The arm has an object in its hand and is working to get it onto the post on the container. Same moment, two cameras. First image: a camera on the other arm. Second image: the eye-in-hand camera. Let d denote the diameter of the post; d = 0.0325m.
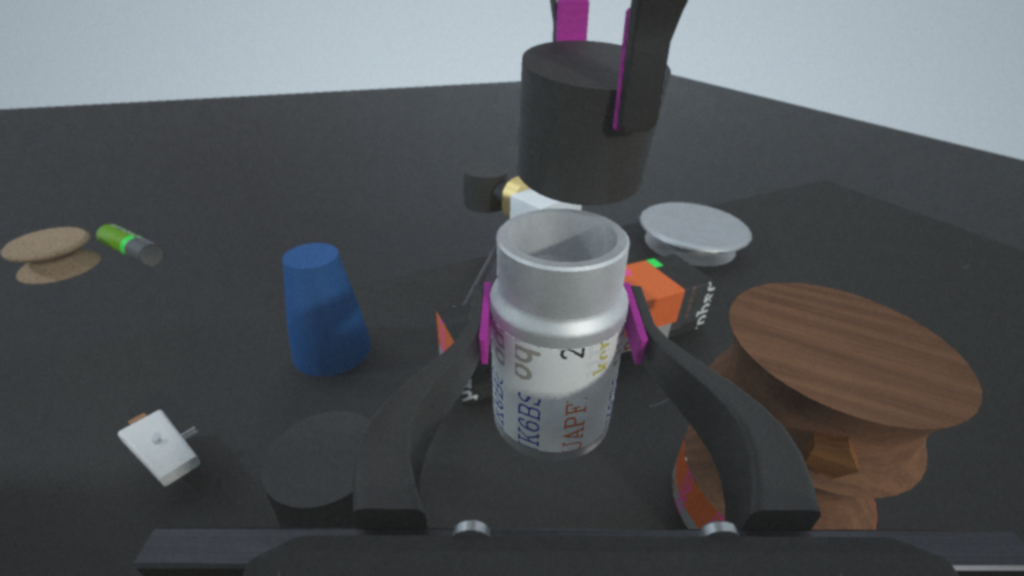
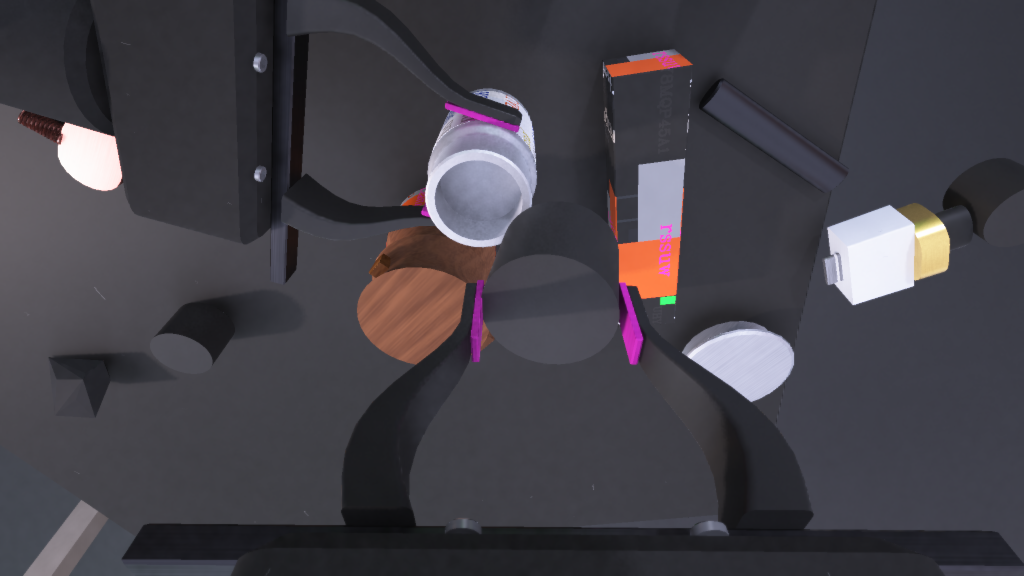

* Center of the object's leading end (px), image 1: (579, 171)
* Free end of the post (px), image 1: (562, 234)
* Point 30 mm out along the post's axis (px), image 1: (570, 106)
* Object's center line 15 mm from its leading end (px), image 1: (586, 120)
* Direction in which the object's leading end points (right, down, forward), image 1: [-0.06, 0.74, 0.67]
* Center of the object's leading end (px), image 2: (559, 254)
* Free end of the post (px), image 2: (478, 202)
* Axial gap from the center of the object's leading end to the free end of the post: 5.9 mm
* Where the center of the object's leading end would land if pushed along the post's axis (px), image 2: (558, 244)
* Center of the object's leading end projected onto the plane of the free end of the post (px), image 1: (577, 190)
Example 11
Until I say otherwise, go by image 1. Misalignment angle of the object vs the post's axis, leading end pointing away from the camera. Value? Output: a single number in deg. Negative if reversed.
9
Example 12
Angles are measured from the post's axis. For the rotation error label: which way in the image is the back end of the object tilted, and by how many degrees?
Right, 4°
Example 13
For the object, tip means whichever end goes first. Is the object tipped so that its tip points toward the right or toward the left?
Its tip points toward the left.
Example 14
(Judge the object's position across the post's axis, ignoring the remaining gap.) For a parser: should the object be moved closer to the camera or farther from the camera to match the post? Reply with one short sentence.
It should be moved closer to the camera.
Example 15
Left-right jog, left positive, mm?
3.1 mm
